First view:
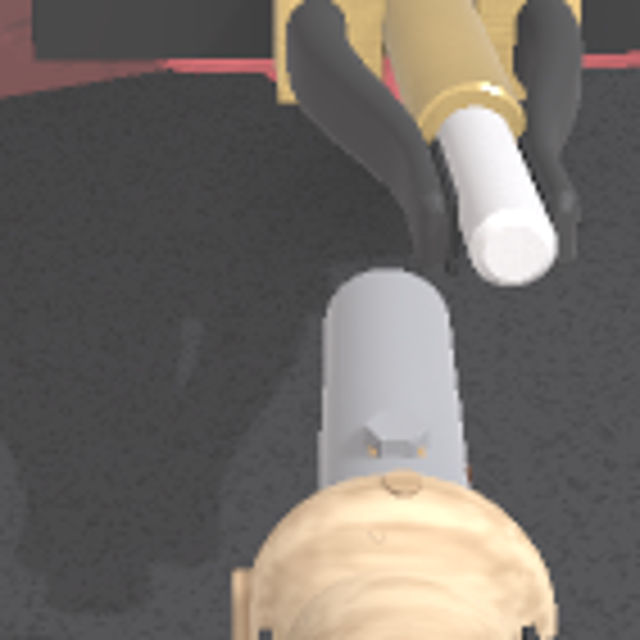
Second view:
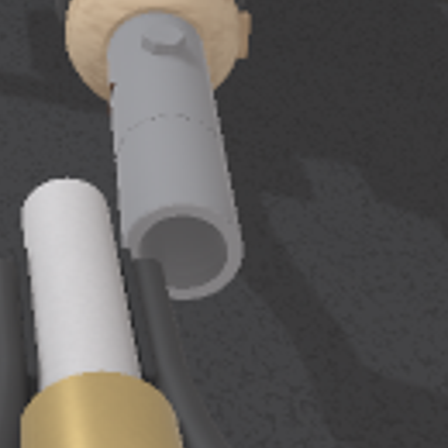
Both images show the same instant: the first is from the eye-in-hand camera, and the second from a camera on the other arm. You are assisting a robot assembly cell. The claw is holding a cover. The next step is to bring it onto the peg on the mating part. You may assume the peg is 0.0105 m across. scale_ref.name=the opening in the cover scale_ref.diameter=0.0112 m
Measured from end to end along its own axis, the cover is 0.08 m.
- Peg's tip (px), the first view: (515, 253)
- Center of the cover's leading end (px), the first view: (387, 323)
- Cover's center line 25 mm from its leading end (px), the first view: (391, 435)
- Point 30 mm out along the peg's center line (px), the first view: (563, 382)
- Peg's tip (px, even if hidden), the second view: (64, 207)
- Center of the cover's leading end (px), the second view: (182, 252)
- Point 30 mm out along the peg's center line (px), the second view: (44, 77)
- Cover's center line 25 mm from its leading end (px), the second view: (167, 138)
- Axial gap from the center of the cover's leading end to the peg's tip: 2.0 mm
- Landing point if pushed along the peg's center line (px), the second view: (185, 262)
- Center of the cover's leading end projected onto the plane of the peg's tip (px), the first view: (385, 315)
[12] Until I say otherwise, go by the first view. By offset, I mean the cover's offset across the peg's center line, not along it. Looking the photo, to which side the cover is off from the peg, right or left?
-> Left
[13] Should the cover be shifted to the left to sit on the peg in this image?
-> No
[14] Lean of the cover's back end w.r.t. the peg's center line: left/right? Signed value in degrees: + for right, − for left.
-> -4
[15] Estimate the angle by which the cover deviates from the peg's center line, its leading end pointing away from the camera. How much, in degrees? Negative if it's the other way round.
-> 1
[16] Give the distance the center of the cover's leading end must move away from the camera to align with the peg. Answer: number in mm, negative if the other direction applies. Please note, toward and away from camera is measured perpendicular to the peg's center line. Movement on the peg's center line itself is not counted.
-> -3.6
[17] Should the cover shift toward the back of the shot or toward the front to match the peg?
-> Toward the front
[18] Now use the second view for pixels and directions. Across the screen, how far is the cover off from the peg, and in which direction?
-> 13.2 mm to the right
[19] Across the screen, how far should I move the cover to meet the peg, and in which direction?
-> 13.2 mm to the left
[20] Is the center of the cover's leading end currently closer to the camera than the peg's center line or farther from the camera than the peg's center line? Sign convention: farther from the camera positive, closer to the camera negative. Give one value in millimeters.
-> 11.4
